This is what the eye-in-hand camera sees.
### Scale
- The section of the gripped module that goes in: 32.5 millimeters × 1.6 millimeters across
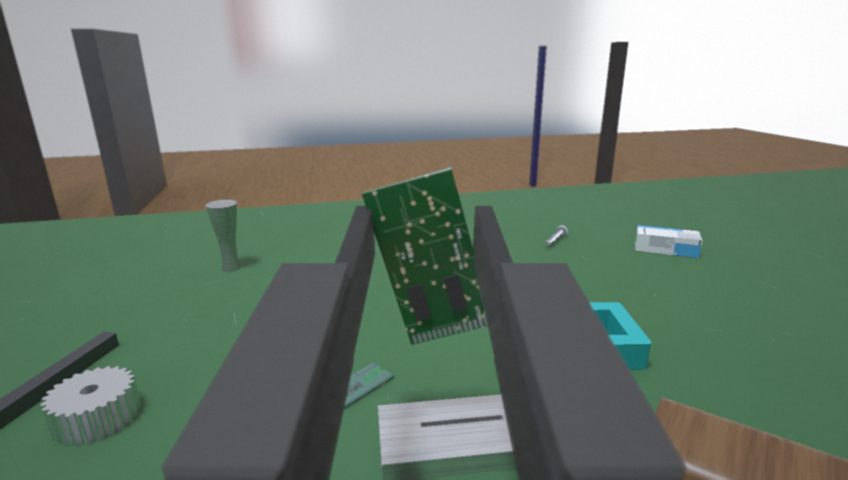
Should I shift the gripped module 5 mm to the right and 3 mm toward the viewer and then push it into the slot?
No. Swing the gripped module's top 15.7 degrees to the right, pivoting on its leading end. Twist it 7.4 degrees anticlockwise, as seen from its top. Then make that move, and slide it straight in.
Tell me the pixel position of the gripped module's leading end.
(452, 334)
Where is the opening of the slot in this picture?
(462, 420)
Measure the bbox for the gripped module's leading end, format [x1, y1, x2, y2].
[411, 322, 493, 345]
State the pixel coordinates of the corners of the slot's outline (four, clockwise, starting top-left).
(420, 422), (502, 414), (503, 419), (421, 427)
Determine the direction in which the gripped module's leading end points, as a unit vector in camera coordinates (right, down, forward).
[0.27, 0.92, 0.29]
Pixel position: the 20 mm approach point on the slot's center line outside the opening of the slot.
(463, 379)
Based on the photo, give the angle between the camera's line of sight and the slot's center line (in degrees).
49.6 degrees
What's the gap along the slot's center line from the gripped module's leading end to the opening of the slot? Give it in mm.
38 mm
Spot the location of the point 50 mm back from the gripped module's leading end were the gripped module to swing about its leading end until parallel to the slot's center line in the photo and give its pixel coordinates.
(454, 208)
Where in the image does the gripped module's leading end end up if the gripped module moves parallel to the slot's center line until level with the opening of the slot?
(450, 415)
